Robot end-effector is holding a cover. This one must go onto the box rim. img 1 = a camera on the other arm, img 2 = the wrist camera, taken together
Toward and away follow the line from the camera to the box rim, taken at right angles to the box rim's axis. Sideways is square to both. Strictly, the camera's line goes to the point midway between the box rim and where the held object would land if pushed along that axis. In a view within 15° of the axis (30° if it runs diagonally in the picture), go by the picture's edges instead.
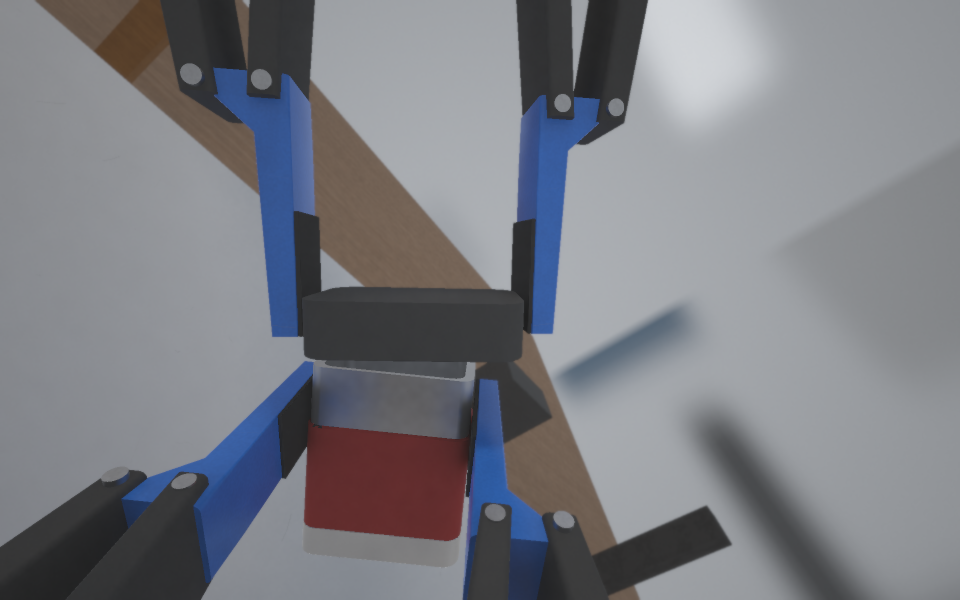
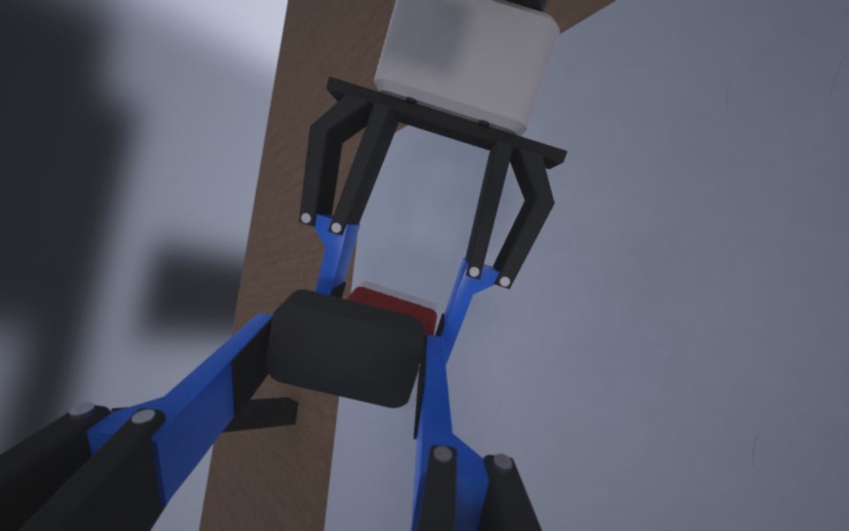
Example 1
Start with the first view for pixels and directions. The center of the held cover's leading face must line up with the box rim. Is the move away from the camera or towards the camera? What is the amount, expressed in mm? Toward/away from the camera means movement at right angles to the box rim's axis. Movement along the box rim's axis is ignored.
away, 24 mm
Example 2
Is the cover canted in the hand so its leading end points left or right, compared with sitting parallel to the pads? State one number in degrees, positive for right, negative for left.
0
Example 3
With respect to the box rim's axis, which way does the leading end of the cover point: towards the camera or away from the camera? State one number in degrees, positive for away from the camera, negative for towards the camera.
-1
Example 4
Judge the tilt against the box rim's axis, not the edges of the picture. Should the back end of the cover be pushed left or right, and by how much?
Right, 4°
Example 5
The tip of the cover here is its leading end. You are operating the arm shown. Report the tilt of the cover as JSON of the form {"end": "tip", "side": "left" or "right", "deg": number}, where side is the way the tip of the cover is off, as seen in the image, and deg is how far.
{"end": "tip", "side": "right", "deg": 4}
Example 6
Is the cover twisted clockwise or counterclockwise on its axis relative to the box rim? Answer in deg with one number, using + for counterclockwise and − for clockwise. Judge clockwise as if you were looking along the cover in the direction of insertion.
2
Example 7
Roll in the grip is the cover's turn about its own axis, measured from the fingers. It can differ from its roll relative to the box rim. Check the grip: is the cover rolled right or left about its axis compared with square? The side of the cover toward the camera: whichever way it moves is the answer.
left
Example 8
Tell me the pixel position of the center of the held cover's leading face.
(419, 344)
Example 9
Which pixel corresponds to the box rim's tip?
(401, 360)
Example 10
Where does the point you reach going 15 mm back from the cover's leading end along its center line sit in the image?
(419, 295)
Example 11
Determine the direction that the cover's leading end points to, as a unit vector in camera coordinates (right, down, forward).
[-0.02, 0.99, 0.13]
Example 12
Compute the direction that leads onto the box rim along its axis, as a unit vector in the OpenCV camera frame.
[-0.10, 0.98, 0.14]
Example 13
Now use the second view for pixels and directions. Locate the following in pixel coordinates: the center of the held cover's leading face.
(352, 338)
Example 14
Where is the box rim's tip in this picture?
(367, 370)
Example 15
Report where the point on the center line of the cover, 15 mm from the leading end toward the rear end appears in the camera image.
(343, 358)
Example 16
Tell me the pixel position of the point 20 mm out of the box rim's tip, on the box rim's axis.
(355, 397)
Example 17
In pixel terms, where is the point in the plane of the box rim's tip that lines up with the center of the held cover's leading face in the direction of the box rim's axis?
(360, 325)
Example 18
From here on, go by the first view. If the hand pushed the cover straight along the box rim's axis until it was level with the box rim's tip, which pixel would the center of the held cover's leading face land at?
(416, 384)
